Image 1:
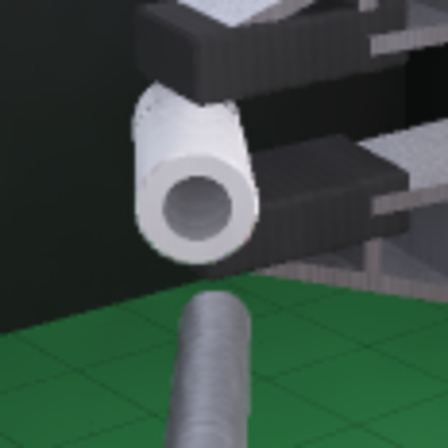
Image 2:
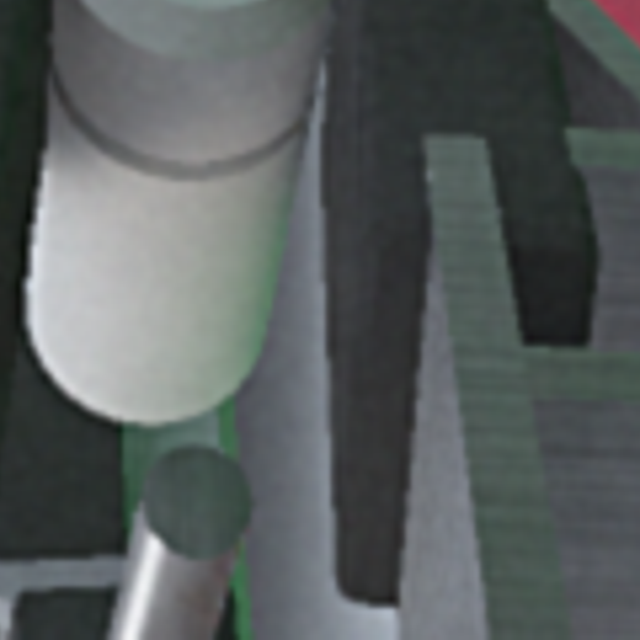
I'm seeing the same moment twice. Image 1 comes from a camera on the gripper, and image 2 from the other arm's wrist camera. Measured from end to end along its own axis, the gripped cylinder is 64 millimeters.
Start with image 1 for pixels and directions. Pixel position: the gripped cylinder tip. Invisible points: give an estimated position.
(215, 323)
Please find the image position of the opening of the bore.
(197, 208)
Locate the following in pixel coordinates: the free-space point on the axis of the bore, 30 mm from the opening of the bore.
(214, 340)
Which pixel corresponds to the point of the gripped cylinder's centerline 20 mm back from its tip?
(206, 431)
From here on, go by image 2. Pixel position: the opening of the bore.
(147, 309)
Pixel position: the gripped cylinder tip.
(197, 501)
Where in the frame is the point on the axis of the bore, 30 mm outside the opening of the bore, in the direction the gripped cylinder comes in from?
(105, 592)
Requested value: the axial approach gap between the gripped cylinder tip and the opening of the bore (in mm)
17.4 mm
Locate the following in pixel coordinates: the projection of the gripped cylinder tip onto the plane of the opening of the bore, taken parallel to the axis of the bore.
(230, 327)
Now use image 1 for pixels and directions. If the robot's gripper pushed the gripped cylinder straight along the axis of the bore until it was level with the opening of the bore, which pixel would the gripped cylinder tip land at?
(205, 248)
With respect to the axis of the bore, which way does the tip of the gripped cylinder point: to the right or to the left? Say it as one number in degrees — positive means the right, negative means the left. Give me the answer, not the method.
4
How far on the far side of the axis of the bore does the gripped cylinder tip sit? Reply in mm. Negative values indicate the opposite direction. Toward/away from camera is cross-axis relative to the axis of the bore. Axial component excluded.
3.9
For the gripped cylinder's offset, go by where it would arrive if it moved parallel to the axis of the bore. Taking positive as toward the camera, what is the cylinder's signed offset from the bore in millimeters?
-3.9 mm
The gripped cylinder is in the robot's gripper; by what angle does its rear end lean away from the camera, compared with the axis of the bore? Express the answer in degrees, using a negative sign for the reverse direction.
-1
